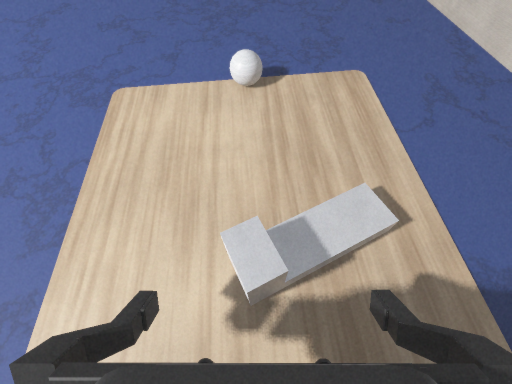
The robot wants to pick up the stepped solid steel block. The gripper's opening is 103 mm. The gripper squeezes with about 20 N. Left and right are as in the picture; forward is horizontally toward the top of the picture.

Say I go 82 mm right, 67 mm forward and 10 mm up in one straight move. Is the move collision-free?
No.
